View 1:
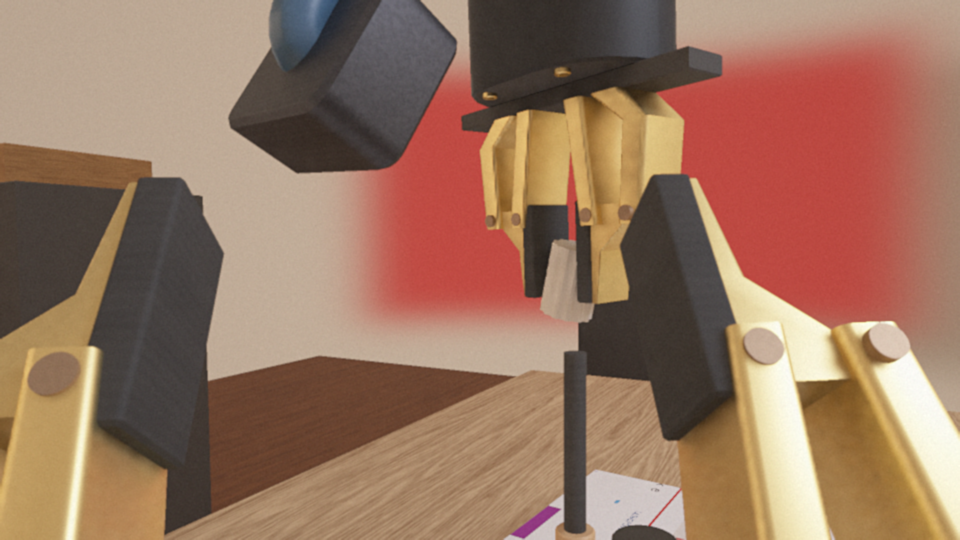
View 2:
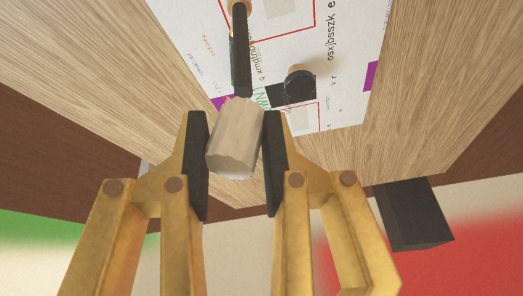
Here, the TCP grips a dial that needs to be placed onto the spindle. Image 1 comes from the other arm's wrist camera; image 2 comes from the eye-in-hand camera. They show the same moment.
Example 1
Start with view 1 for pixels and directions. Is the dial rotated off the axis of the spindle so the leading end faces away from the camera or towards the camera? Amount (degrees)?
Away, 12 degrees
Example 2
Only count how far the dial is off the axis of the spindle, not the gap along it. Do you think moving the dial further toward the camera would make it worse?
Yes
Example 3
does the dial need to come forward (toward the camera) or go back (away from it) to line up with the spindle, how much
back, 3 mm
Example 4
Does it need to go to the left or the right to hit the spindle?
right
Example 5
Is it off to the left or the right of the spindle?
left
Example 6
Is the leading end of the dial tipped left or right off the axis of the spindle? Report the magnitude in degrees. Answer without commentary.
Left, 11 degrees
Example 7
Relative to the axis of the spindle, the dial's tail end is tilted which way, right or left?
Right
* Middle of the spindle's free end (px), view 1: [574, 352]
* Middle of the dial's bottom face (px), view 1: [565, 312]
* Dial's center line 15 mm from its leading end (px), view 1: [574, 271]
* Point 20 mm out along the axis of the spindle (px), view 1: [574, 294]
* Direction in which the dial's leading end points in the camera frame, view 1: [-0.16, 0.95, 0.26]
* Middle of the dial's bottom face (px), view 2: [244, 113]
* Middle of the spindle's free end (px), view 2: [243, 93]
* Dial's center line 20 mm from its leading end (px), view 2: [230, 158]
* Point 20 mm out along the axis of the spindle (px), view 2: [245, 133]
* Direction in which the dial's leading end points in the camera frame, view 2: [0.20, -0.84, 0.51]
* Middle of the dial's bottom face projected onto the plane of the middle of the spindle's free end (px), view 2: [243, 85]
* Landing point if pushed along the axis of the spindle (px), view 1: [565, 354]
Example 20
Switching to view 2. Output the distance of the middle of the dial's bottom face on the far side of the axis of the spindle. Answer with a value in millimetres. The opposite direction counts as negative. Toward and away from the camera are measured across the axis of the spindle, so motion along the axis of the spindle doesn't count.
-5
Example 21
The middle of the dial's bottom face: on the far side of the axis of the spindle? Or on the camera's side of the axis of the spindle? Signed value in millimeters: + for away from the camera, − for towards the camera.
-5
